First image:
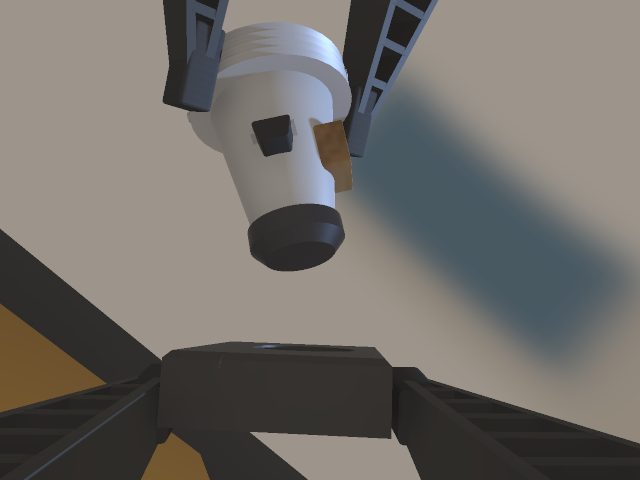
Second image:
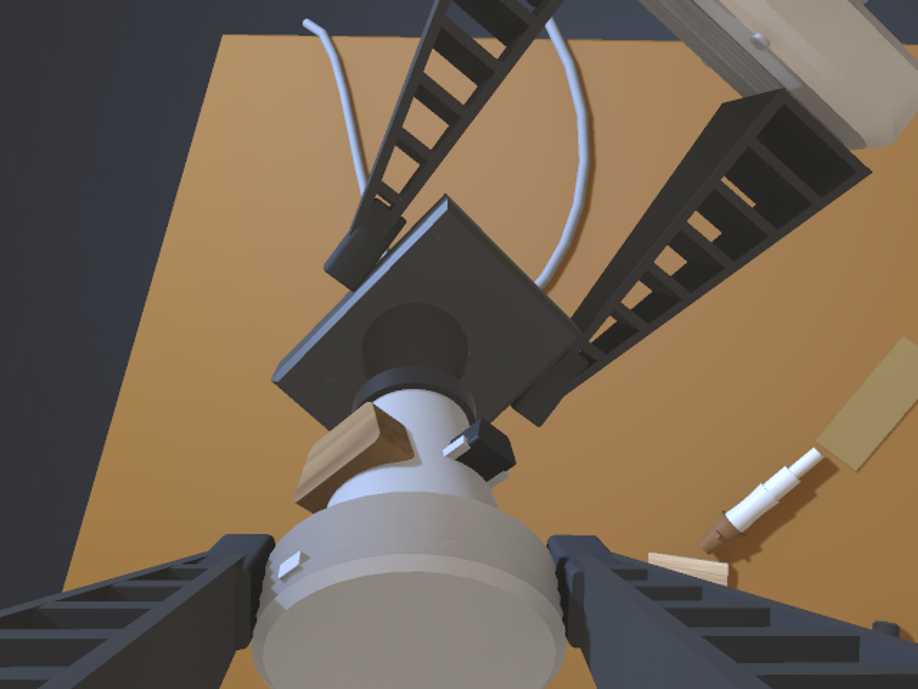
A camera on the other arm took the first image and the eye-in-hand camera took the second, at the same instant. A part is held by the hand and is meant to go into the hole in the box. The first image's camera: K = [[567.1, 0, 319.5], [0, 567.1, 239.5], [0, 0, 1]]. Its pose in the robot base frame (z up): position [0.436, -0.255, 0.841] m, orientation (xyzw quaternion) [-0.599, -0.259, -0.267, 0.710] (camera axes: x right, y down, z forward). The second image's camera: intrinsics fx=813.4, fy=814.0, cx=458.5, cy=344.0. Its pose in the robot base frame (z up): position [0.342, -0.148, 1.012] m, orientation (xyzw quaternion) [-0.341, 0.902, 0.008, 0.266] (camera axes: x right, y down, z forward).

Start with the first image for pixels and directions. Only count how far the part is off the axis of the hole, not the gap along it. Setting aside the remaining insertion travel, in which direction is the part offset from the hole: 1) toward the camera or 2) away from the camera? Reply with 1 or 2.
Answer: 2
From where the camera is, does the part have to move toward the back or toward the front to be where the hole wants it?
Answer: front
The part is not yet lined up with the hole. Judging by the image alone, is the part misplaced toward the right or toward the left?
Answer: Toward the left
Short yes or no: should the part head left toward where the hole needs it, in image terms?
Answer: No
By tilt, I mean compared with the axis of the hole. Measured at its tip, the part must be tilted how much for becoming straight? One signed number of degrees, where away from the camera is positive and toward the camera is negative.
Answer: +17°
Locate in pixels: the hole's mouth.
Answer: (303, 348)
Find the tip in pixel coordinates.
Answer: (300, 257)
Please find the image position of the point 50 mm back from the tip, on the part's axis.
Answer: (272, 114)
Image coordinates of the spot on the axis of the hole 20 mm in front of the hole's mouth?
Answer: (306, 274)
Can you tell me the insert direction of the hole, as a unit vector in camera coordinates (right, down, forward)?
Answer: [-0.04, 0.99, -0.14]
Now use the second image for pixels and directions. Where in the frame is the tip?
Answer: (414, 402)
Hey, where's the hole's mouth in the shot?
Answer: (415, 355)
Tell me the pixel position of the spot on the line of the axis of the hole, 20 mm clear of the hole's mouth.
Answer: (415, 381)
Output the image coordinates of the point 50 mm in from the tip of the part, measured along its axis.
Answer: (411, 590)
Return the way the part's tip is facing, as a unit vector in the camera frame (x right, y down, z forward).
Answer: [-0.03, -0.60, 0.80]
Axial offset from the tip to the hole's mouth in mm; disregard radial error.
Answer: 25.0 mm
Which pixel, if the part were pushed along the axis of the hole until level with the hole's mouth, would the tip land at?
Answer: (414, 367)
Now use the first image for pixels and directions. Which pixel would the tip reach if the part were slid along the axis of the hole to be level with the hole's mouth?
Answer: (296, 347)
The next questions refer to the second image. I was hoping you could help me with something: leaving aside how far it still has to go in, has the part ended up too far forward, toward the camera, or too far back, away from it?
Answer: back
